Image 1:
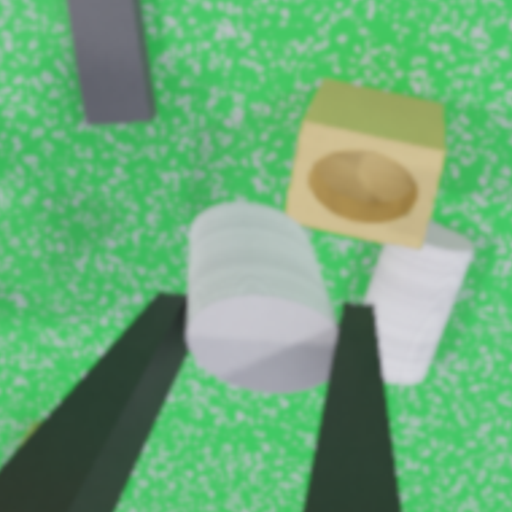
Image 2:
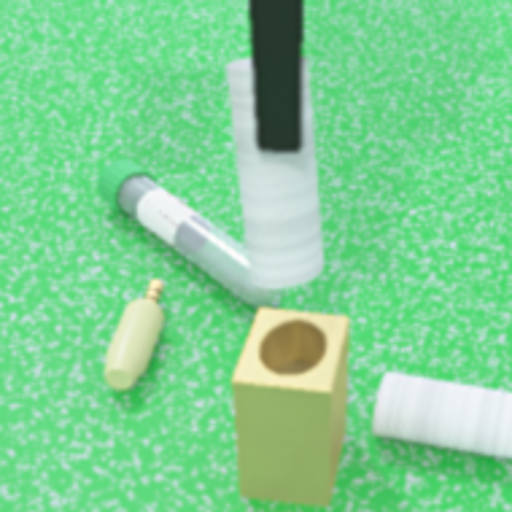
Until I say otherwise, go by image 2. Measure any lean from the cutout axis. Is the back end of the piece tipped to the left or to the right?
left
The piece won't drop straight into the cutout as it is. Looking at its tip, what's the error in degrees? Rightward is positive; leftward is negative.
+4°
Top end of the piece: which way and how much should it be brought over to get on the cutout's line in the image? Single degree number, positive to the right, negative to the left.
4°
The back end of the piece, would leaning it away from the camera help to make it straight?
No
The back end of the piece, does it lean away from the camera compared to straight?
Yes
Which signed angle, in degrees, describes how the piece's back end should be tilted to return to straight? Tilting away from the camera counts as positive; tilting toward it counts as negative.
-14°
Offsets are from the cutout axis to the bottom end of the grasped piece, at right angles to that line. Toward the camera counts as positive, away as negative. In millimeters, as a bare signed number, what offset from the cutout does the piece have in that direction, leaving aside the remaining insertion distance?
14
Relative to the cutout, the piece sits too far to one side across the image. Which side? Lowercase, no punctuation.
left
